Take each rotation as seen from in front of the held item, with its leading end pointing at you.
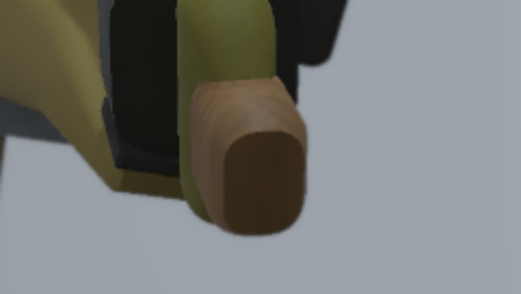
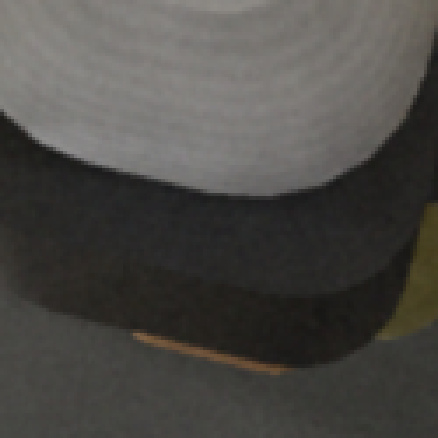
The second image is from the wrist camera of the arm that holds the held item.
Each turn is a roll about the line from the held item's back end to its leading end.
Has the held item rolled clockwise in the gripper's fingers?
no

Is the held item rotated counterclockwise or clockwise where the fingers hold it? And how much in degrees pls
counterclockwise, 14°

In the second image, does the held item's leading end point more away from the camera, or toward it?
away
